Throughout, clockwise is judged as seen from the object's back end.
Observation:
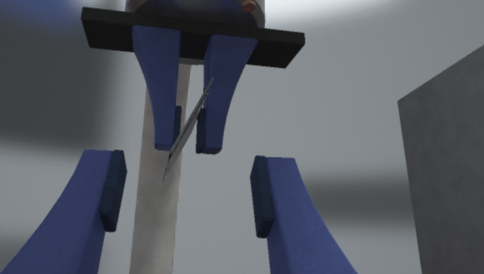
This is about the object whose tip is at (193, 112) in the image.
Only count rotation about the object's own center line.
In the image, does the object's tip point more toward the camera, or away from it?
Toward
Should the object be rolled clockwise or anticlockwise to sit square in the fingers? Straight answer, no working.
Clockwise
